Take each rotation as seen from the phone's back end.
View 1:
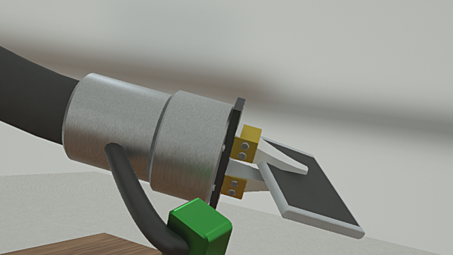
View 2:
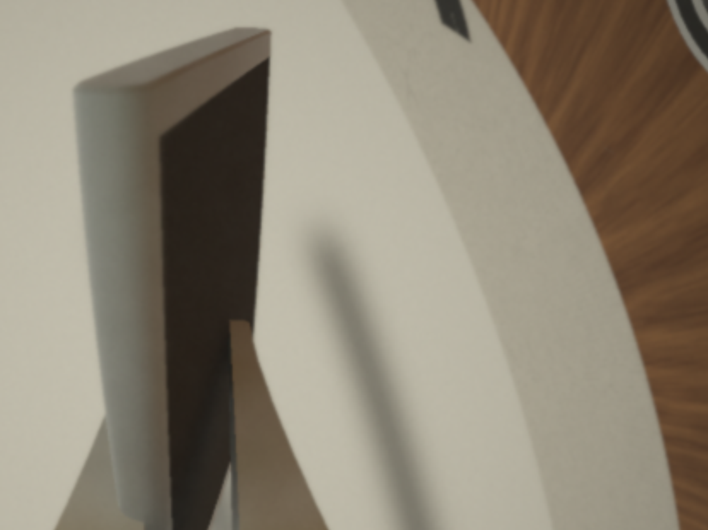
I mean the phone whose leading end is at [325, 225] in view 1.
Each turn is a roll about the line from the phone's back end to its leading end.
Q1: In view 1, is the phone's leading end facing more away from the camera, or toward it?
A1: Toward

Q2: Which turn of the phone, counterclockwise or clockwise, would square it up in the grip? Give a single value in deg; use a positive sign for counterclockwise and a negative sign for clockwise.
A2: -16.2

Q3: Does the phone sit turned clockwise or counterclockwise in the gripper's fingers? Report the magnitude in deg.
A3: Counterclockwise, 16.2 deg
